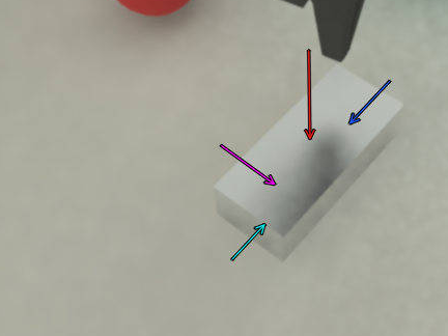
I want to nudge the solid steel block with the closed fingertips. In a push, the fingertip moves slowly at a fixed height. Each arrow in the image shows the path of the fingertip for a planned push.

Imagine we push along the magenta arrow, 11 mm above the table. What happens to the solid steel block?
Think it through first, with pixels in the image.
The push goes from (221, 145) to (274, 183).
In the image, it goes mostly right.
The center of mass is at (311, 158).
The push's line passes below the center of mass.
Pushing right, below the center of mass, turns it counterclockwise.
Answer: It slides, and turns counterclockwise by about 20° (seen from above).
